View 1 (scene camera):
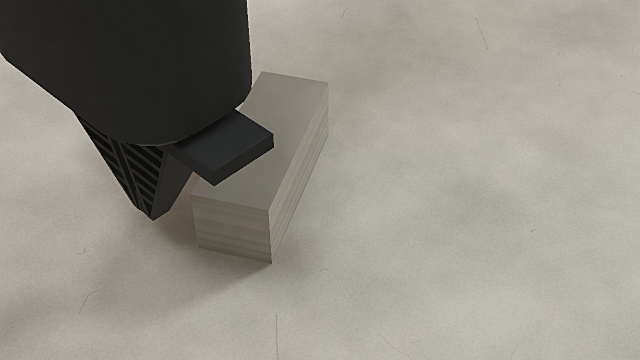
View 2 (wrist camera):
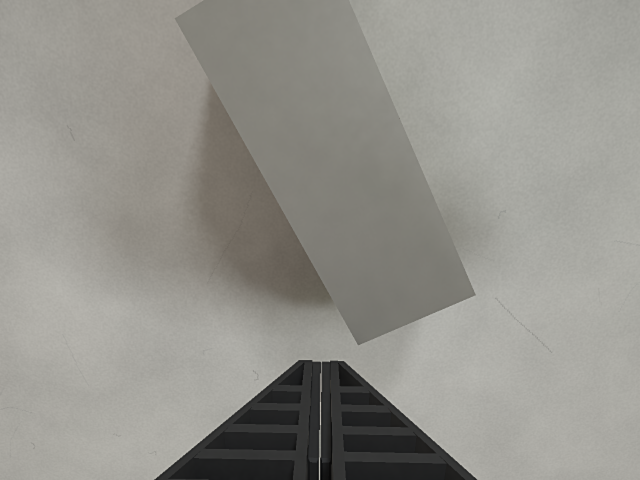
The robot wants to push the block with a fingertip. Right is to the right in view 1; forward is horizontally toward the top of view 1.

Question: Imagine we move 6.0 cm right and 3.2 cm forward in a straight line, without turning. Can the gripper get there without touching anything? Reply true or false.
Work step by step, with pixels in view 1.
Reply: Path of the gripper's tip: (151, 207) to (324, 147)
Height above the table: 2.3 cm to 2.3 cm
After 0.7 cm, a finger hits the block at (190, 194).
Answer: false
